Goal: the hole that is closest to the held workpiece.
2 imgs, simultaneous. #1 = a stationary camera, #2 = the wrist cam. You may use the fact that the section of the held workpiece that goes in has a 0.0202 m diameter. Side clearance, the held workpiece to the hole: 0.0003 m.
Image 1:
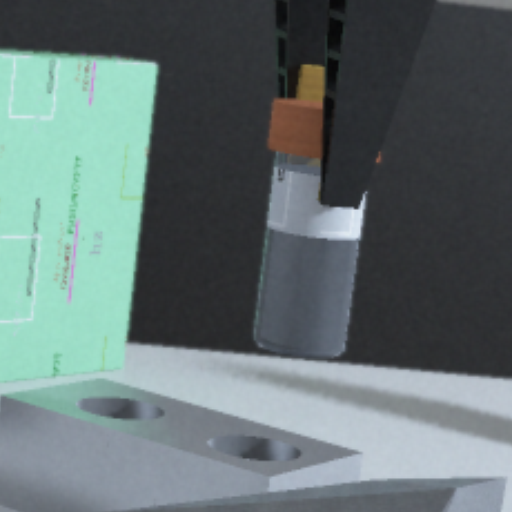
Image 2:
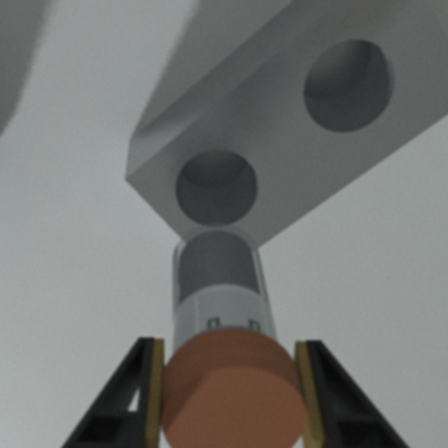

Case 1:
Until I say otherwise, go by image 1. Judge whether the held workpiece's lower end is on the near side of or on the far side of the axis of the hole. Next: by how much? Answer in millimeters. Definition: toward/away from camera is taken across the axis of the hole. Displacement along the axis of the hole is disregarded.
0.6 mm to the far side

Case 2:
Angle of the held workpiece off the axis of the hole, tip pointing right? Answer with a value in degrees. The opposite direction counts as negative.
0

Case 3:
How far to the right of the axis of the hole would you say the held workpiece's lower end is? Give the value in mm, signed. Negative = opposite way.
6.6
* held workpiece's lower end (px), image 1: (298, 348)
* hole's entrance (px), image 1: (255, 448)
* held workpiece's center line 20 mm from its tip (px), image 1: (309, 258)
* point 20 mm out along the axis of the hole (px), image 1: (266, 360)
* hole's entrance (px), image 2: (216, 189)
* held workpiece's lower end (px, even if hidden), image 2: (215, 260)
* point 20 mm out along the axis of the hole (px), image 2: (221, 227)
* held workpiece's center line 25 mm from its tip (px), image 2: (222, 323)
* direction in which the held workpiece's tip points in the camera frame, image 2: [-0.02, -0.61, 0.79]
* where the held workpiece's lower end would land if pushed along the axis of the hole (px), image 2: (210, 213)
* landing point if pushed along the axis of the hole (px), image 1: (284, 451)

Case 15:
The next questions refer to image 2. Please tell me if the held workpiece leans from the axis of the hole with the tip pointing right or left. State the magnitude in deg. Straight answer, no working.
0°

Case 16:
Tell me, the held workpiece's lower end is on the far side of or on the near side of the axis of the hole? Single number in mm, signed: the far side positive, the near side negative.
6.2

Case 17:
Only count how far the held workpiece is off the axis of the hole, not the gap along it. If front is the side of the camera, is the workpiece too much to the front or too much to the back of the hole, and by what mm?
Too much to the back, 6.2 mm.
